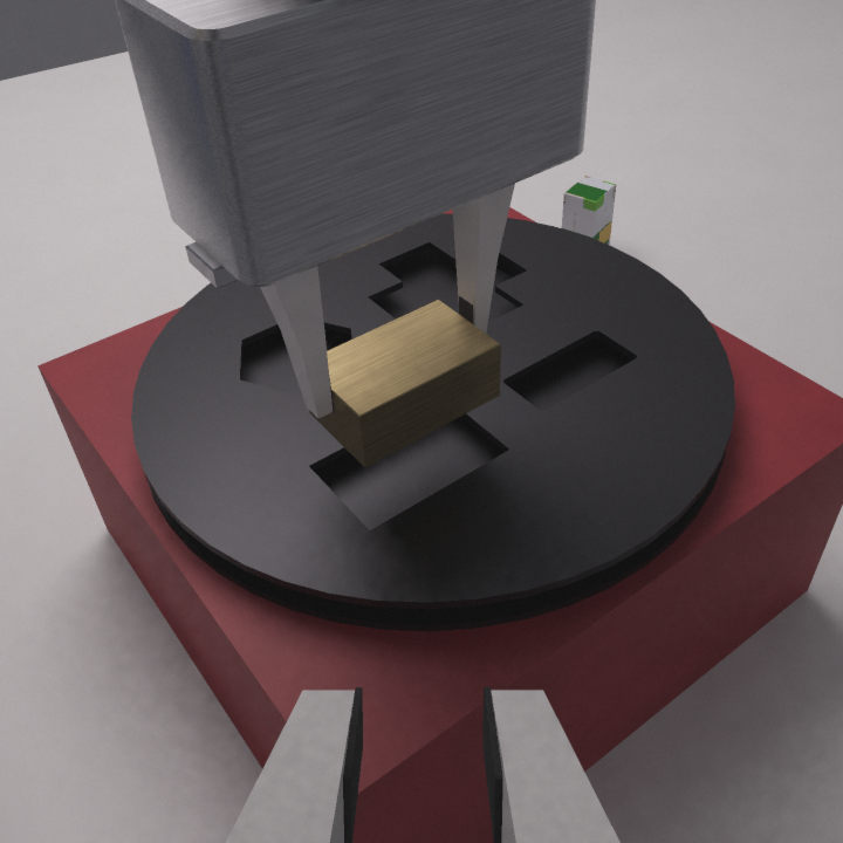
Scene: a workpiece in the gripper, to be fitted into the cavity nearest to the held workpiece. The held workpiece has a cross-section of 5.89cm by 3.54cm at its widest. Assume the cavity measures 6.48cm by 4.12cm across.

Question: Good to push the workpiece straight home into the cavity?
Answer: Yes. It's lined up and straight, so slide it straight in.

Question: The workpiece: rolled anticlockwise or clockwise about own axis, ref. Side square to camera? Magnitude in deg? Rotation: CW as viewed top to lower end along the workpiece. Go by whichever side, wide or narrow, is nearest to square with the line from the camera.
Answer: anticlockwise, 33 degrees

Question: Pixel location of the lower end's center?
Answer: (405,405)

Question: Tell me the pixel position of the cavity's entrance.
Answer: (409,457)

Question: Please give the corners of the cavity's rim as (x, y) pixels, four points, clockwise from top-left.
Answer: (308,466), (443,395), (509,449), (369,530)

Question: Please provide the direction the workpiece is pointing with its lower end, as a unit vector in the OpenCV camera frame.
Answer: [0.04, 0.74, 0.68]

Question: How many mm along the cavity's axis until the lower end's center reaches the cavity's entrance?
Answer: 27 mm

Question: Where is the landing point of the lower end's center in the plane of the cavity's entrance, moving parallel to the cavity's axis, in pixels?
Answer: (409,457)

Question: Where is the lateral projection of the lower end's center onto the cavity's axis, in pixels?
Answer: (405,405)

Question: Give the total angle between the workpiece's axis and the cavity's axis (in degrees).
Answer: 0 degrees
